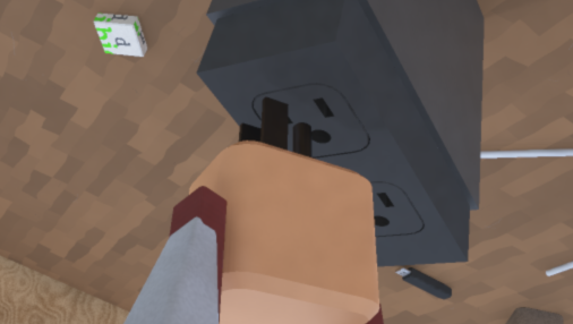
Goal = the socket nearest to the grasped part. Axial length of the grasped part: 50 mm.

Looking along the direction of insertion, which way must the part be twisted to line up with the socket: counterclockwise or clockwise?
clockwise

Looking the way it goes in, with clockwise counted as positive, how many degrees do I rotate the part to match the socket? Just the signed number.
+33

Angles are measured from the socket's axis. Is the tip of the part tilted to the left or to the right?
The tip is tilted to the left.

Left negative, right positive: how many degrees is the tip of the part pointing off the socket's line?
-11°

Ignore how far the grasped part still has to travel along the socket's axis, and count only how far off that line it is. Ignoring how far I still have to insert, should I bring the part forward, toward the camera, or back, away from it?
I should bring it back.

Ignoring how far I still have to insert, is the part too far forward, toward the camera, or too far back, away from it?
It's too far forward.

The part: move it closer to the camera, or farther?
Farther

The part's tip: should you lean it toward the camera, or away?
away

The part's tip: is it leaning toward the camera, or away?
toward

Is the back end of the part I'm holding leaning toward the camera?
No.

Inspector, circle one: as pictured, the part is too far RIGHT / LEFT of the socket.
Left

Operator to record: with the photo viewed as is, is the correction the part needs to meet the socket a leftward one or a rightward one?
Rightward

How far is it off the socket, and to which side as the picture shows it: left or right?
7.7 mm to the left
